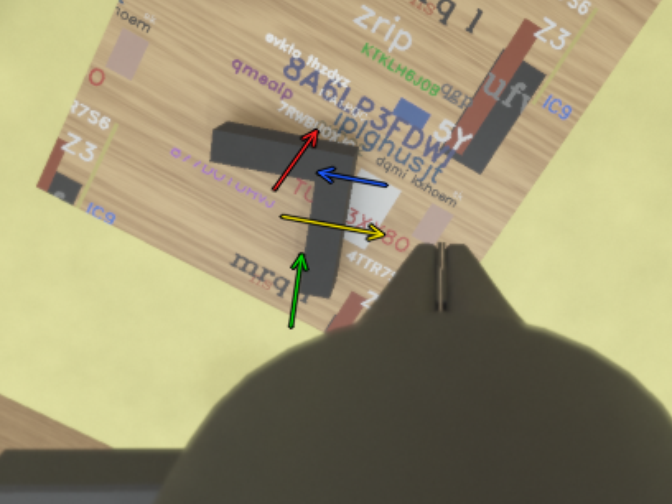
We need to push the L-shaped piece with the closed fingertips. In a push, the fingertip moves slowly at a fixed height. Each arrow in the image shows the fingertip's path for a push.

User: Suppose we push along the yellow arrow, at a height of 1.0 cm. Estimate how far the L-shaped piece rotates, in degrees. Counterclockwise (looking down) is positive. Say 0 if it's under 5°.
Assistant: 32

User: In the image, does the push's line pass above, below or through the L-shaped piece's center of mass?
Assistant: Below it

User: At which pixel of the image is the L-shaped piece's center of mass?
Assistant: (306, 193)

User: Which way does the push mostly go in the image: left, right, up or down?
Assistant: right

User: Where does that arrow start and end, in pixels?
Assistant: From (282, 216) to (382, 234)
